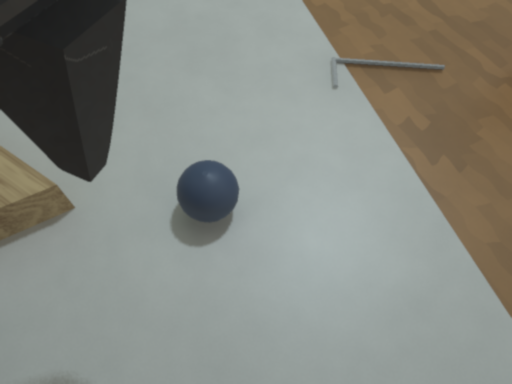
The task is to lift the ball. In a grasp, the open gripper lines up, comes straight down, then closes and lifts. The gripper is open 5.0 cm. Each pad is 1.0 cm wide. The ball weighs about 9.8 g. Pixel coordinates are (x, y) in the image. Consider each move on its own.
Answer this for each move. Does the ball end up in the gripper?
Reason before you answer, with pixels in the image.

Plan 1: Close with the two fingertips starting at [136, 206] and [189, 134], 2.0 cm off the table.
Way in: clear.
Between the pads: nothing. They close 0.5 cm to the side of it.
Answer: No

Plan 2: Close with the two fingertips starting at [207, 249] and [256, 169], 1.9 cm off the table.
Way in: clear.
The fingers overlap it by 0.7 cm from their tips.
They only catch its edge, so the first finger pushes it aside.
Answer: No

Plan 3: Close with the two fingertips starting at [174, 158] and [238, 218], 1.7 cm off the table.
Way in: clear.
The fingers overlap it by 1.4 cm from their tips.
Width at the pads: 3.0 cm
Once gripped, the pads press on it about 10° from head-on.
Weight: about 9.8 g
Center of mass: [208, 191], 0.0 cm horizontally from the middle of where it's gripped
The pads can hold that.
Answer: Yes

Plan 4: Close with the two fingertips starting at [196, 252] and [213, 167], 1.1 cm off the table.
Way in: clear.
The fingers overlap it by 2.1 cm from their tips.
Width at the pads: 3.0 cm
Once gripped, the pads press on it head-on.
Weight: about 9.8 g
Center of mass: [208, 191], 0.1 cm horizontally from the middle of where it's gripped
The pads can hold that.
Answer: Yes

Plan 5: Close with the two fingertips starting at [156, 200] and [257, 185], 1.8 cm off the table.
Way in: clear.
The fingers overlap it by 1.3 cm from their tips.
Width at the pads: 3.0 cm
Once gripped, the pads press on it about 10° from head-on.
Weight: about 9.8 g
Center of mass: [208, 191], 0.3 cm horizontally from the middle of where it's gripped
The pads can hold that.
Answer: Yes

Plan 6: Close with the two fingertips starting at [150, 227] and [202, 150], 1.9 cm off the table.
Way in: clear.
The fingers overlap it by 1.0 cm from their tips.
They meet a corner or a slope.
That's too steep for friction to hold.
Answer: No
